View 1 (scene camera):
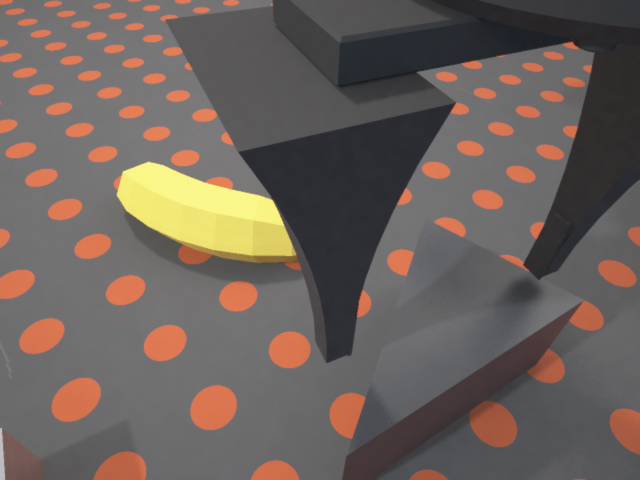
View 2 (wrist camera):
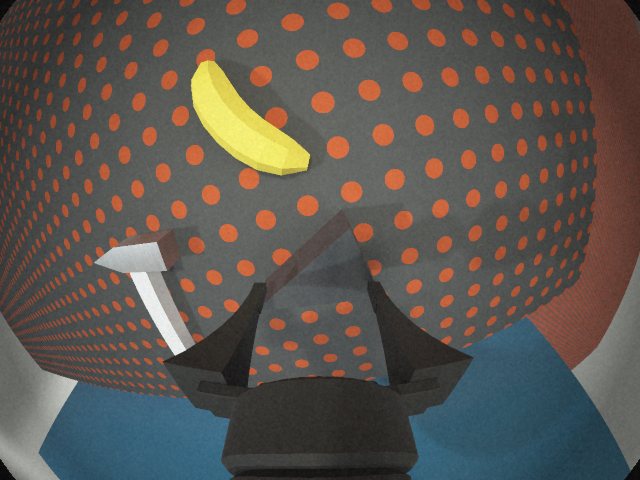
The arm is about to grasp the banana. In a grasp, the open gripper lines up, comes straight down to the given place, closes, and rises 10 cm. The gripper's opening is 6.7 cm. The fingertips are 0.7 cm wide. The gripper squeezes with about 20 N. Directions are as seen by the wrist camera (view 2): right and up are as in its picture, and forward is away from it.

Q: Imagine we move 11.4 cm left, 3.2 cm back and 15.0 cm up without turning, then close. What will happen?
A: A finger hits the banana on the way in.
